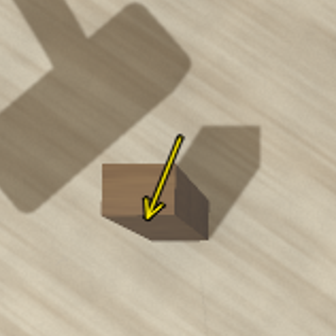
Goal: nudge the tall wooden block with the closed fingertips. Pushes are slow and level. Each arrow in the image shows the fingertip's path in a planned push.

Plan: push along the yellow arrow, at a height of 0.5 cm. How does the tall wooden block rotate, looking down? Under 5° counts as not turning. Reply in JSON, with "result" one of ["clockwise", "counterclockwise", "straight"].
{"result": "counterclockwise"}
